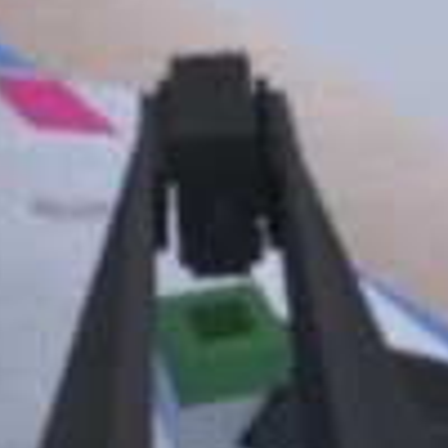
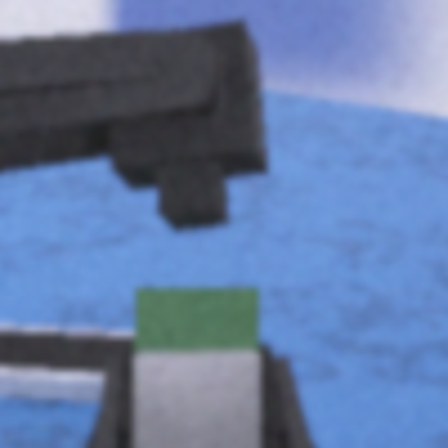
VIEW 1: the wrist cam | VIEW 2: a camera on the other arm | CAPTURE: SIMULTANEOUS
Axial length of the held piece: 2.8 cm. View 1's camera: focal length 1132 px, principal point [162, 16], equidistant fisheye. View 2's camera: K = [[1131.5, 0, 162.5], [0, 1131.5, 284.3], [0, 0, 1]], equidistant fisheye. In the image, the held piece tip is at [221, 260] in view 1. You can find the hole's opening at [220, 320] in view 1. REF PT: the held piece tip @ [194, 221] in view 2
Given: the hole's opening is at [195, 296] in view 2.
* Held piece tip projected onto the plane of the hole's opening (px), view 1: [220, 320]
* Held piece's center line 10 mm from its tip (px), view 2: [190, 156]
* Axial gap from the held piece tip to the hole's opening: 10.9 mm
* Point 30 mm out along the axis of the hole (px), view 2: [194, 95]
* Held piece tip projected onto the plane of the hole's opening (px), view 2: [195, 296]
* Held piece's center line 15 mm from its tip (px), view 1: [215, 175]
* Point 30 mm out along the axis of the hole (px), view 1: [221, 143]
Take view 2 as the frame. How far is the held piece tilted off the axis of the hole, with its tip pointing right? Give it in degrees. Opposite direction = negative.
3.3
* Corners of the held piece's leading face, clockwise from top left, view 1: [191, 244], [248, 241], [251, 276], [193, 280]
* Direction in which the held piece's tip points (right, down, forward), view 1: [0.08, 0.89, 0.44]
